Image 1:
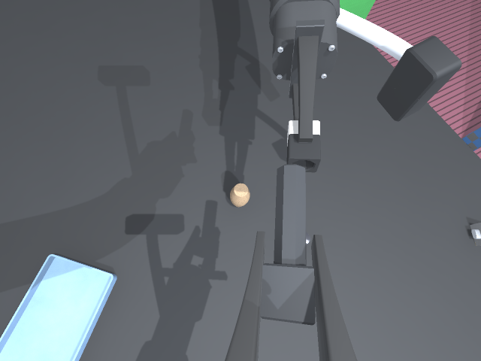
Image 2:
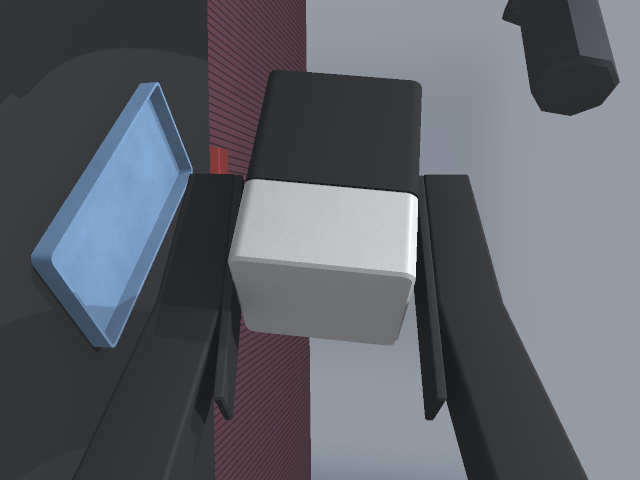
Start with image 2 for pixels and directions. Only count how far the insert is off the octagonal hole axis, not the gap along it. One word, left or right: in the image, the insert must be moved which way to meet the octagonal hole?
left

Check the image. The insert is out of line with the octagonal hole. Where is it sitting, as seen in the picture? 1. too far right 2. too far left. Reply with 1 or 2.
1

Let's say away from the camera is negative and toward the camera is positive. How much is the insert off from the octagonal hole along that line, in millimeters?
-21.7 mm

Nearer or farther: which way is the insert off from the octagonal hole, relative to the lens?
Farther

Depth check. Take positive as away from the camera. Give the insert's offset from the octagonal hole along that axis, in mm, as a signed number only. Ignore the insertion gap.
+21.7

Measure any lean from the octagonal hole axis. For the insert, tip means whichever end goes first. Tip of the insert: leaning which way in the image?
Right

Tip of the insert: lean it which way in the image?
Left

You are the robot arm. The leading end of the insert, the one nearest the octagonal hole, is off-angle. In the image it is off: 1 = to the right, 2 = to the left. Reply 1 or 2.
1
